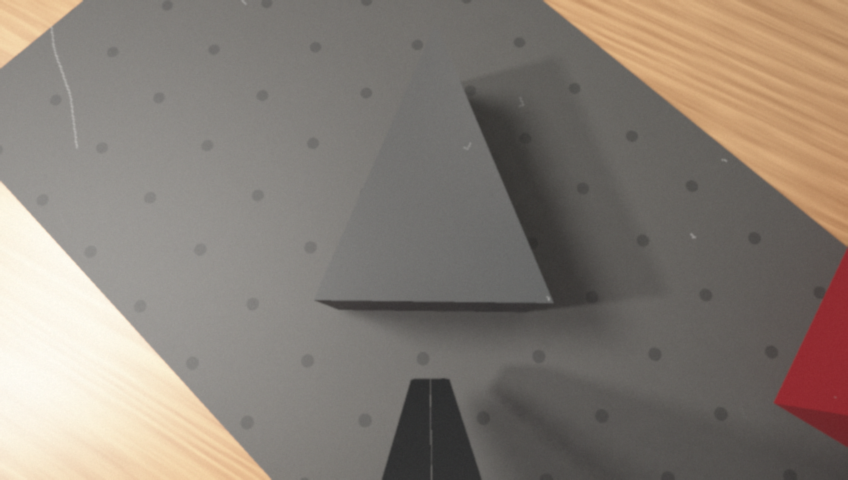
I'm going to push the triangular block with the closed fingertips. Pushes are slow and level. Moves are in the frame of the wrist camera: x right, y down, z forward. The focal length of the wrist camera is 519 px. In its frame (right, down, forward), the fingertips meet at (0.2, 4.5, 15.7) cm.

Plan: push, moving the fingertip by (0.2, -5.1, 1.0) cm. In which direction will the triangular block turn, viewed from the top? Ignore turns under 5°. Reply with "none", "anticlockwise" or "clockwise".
none

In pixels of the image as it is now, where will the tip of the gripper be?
(437, 220)

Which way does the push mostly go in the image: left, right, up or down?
up

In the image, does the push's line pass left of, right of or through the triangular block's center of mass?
Through it
